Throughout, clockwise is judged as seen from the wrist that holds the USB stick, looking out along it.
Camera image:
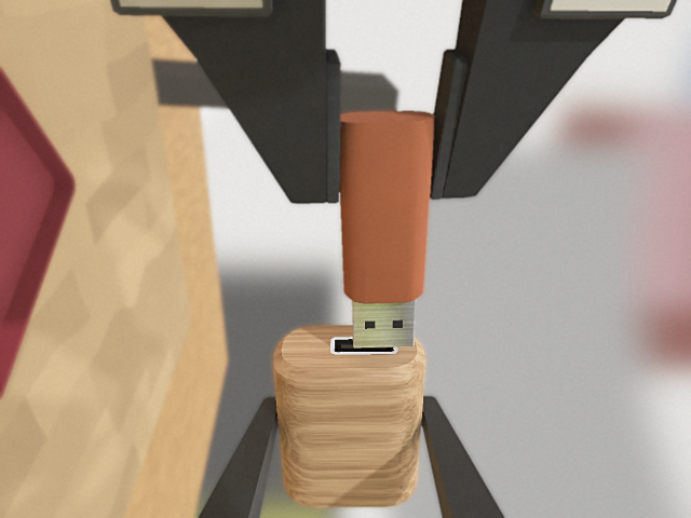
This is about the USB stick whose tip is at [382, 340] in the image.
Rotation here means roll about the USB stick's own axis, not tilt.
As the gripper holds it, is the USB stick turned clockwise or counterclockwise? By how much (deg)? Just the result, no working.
clockwise, 6 degrees
